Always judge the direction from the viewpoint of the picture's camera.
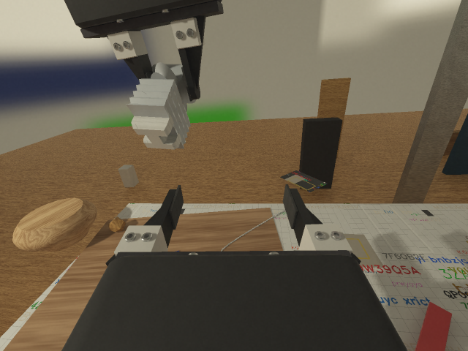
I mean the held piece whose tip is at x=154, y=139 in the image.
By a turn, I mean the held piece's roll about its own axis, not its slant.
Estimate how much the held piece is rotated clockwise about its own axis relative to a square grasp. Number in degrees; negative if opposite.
6.7

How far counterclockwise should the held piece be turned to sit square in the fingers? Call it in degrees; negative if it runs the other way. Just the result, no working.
6.7
